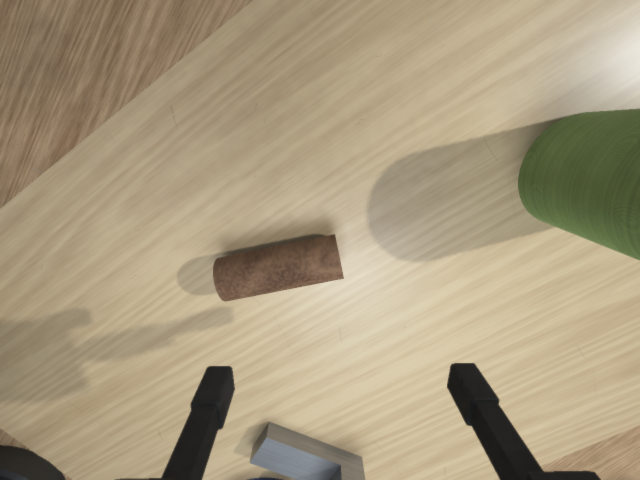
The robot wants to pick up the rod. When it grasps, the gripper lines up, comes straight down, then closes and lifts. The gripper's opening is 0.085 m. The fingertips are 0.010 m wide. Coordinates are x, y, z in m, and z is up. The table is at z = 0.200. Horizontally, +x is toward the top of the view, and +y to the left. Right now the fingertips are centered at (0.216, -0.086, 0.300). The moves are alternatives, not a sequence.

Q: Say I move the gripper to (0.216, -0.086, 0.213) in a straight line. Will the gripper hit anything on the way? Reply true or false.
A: true

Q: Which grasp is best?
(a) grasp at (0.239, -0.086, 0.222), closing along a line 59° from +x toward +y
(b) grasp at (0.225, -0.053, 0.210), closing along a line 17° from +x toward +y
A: (b)

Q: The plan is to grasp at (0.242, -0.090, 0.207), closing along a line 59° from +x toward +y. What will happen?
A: It slips out as the fingers close.

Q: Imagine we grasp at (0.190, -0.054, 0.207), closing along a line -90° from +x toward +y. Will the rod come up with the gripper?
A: No

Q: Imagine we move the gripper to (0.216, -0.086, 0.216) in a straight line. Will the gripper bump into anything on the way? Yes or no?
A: Yes

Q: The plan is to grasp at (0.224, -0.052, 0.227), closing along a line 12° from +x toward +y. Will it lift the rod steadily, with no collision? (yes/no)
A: no

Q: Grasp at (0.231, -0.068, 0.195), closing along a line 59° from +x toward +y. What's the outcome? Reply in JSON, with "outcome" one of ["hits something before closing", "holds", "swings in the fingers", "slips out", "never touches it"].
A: {"outcome": "hits something before closing"}

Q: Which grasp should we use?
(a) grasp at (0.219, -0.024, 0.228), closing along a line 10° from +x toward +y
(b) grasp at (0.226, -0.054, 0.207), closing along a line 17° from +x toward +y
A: (b)
